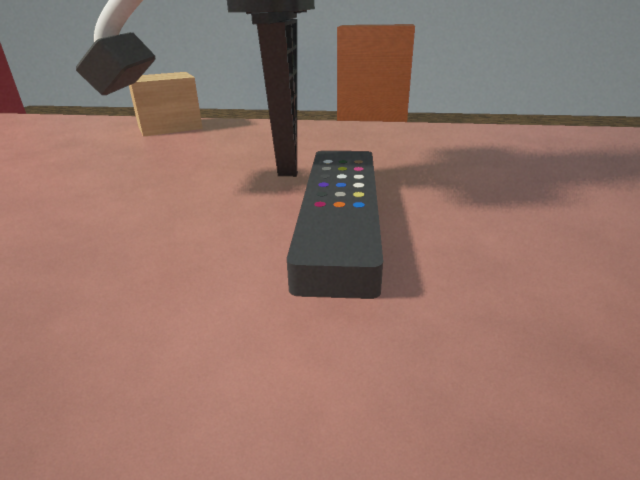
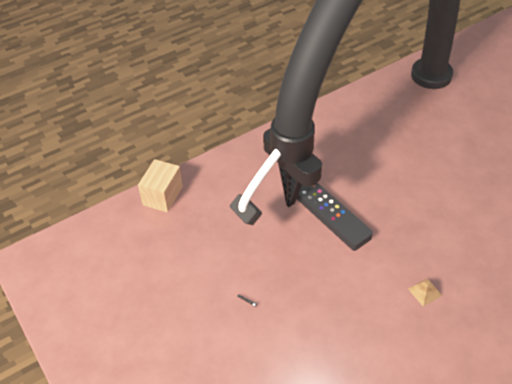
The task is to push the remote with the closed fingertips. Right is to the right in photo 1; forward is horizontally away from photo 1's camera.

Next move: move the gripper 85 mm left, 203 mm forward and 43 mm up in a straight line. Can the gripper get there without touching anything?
Yes
